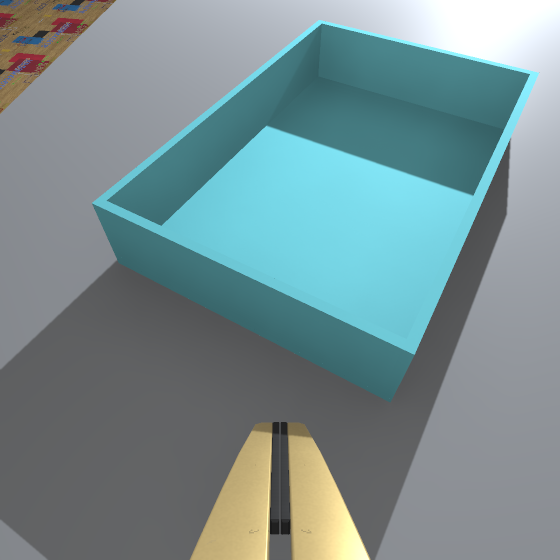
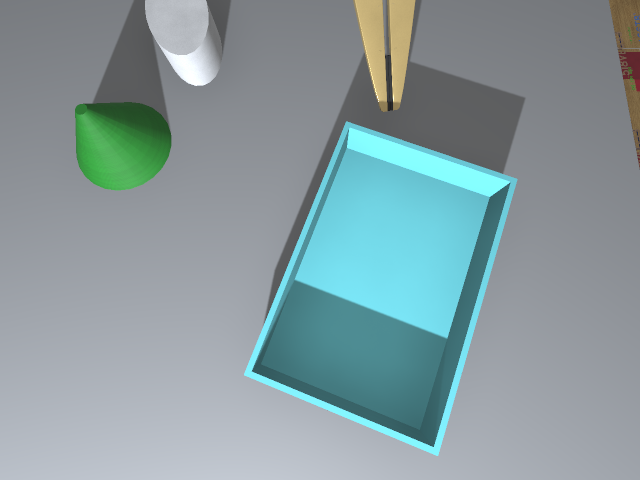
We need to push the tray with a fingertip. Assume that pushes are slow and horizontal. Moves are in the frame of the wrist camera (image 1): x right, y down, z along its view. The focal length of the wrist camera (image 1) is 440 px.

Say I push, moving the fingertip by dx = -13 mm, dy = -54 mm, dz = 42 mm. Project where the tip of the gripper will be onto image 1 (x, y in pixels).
[249, 263]

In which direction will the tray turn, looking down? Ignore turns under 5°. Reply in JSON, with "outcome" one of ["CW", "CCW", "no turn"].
{"outcome": "CW"}

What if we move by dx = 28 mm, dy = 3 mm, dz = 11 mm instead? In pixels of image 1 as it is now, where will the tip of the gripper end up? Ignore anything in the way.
[360, 424]

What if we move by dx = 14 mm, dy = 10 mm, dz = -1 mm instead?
[324, 459]

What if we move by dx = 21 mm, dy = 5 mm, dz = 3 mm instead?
[345, 438]

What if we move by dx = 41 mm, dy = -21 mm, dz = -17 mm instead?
[426, 372]
